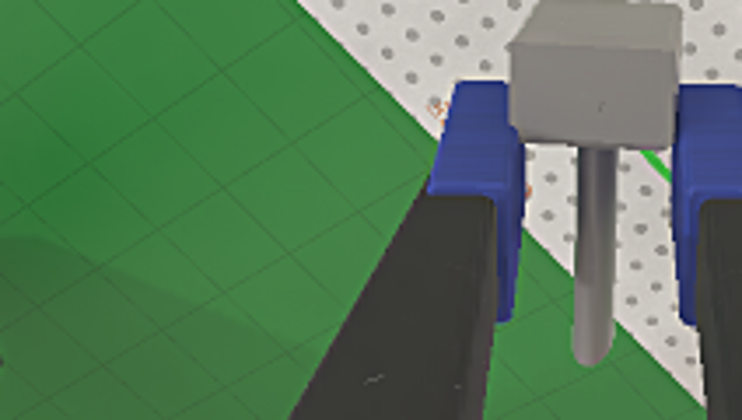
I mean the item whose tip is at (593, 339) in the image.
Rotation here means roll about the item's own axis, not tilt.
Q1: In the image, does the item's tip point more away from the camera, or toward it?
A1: Away
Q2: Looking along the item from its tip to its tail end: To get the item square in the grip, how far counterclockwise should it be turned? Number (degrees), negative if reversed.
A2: -6
